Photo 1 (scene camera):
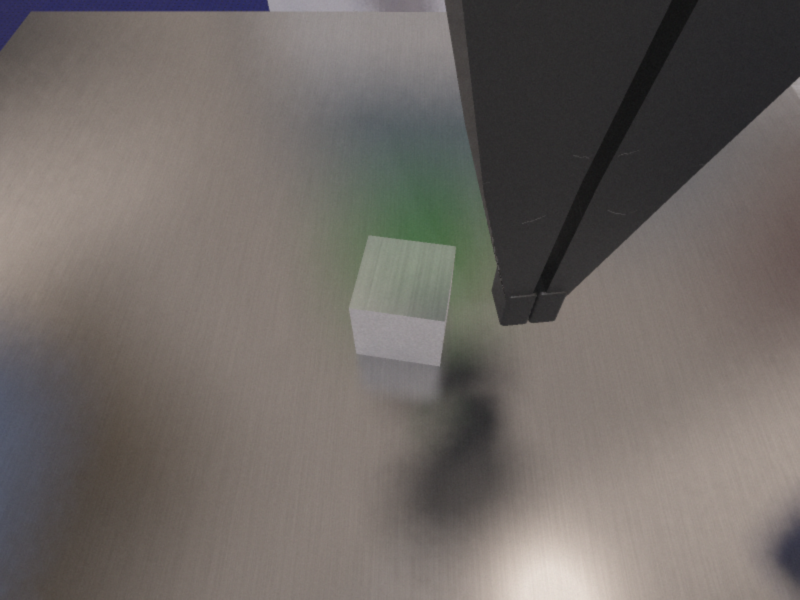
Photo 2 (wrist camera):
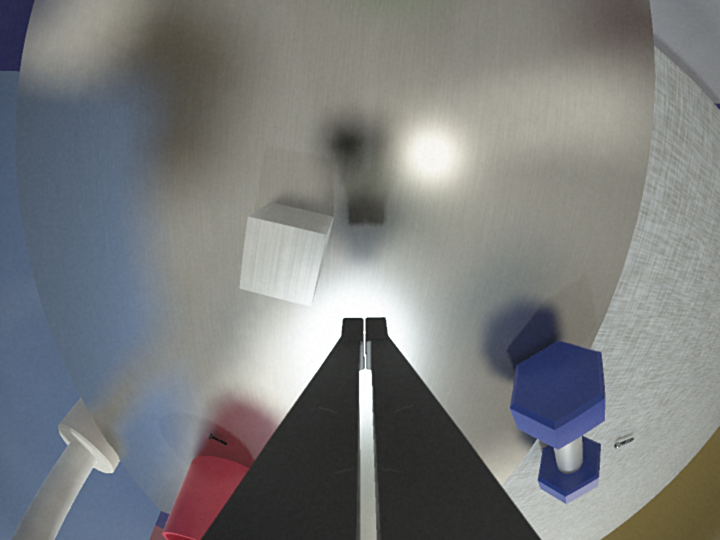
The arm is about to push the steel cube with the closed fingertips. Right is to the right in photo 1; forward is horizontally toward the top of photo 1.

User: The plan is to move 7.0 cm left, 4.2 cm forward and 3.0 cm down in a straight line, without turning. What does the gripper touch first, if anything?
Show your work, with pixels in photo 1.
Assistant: Path of the gripper's tip: (522, 304) to (312, 256)
Height above the table: 4.3 cm to 1.3 cm
After 3.6 cm, a finger hits the steel cube at (440, 264).
Answer: The steel cube
